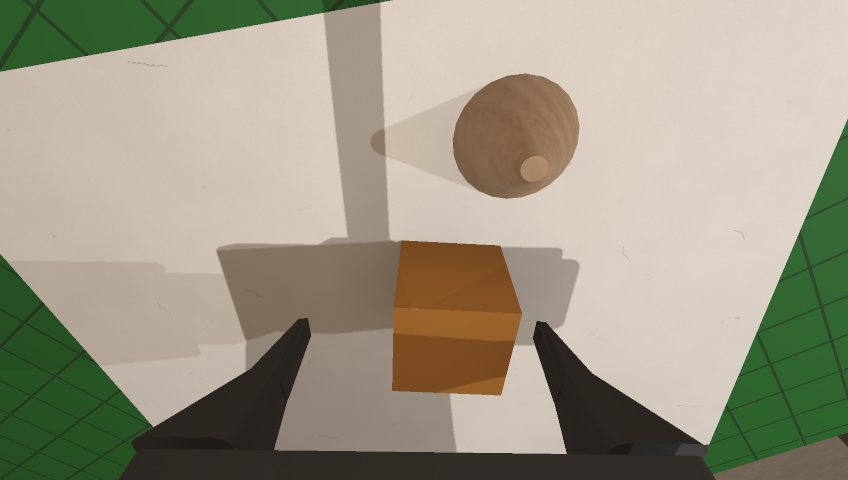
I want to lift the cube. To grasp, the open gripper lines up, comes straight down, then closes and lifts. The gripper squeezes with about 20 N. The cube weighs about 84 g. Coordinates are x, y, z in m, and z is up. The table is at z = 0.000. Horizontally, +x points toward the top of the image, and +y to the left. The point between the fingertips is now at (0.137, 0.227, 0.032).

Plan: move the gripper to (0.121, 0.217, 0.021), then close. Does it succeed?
Yes.
